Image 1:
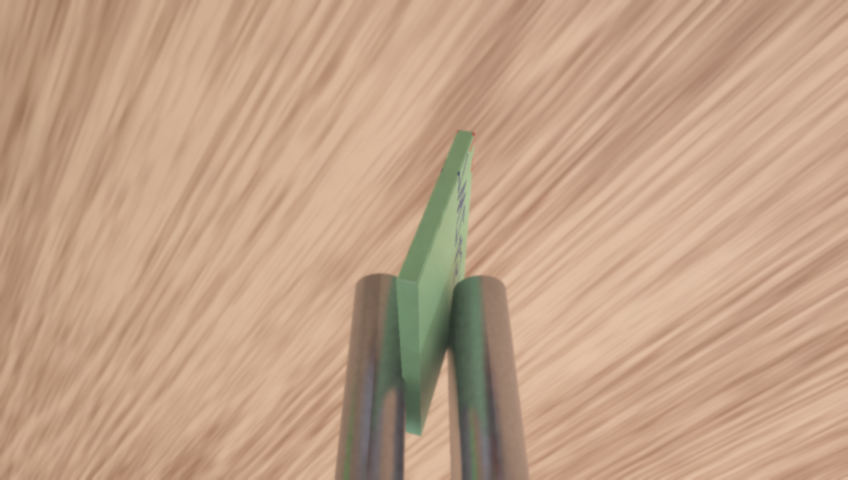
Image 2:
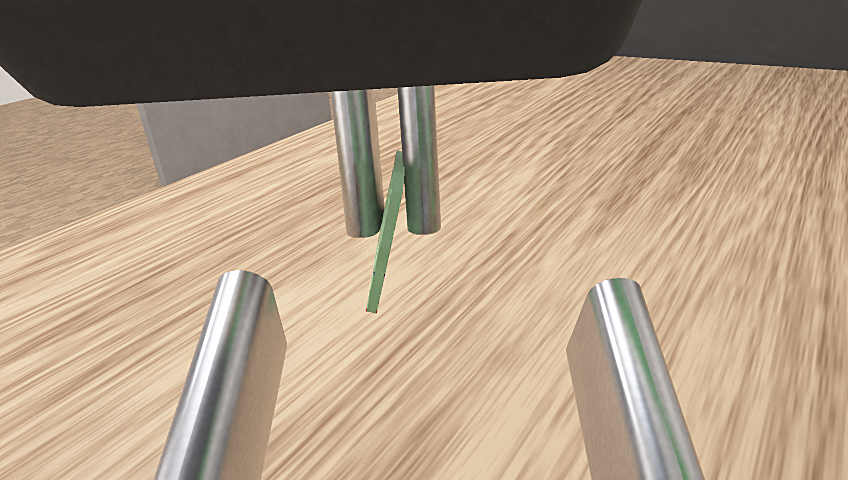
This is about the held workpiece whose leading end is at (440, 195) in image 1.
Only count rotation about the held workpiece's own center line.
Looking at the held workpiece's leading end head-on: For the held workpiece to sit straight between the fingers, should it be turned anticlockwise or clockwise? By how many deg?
Anticlockwise, 16 deg
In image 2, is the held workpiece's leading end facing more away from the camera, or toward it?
Toward
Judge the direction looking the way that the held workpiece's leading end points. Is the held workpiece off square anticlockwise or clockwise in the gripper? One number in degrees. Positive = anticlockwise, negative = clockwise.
16
